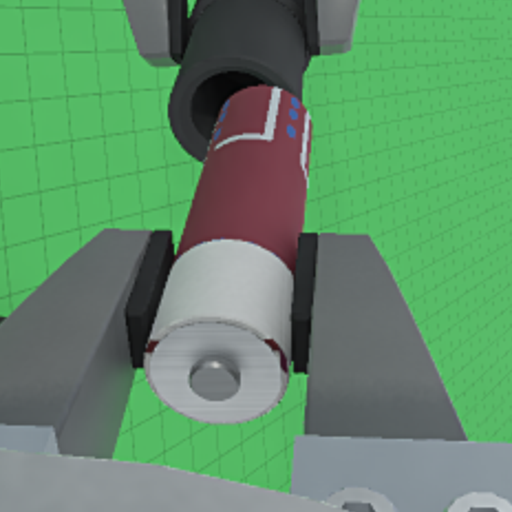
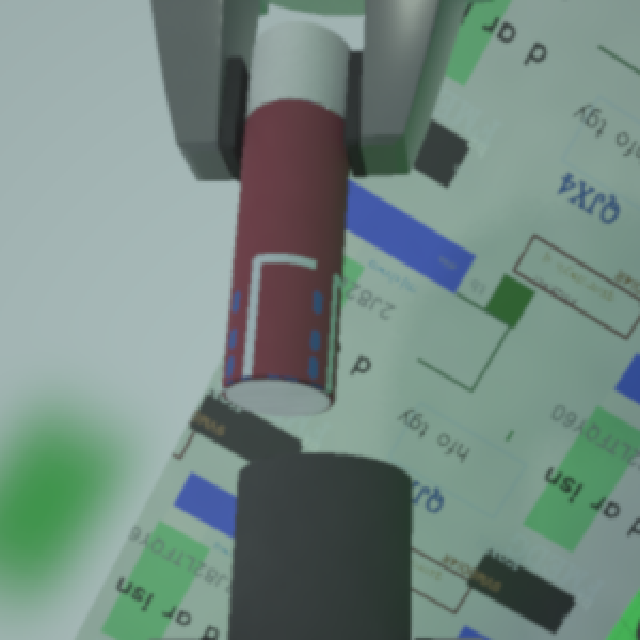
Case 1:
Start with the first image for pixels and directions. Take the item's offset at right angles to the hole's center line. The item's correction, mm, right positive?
-5.0 mm
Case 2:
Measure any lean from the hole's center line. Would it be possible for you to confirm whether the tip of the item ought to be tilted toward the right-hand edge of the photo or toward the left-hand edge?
It ought to be tilted toward the left-hand edge.
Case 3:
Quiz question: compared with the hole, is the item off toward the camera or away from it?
Toward it
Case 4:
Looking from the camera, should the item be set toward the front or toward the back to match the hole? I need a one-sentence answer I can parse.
It should be set toward the back.
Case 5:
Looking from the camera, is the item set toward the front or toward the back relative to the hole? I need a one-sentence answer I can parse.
It is set toward the front.
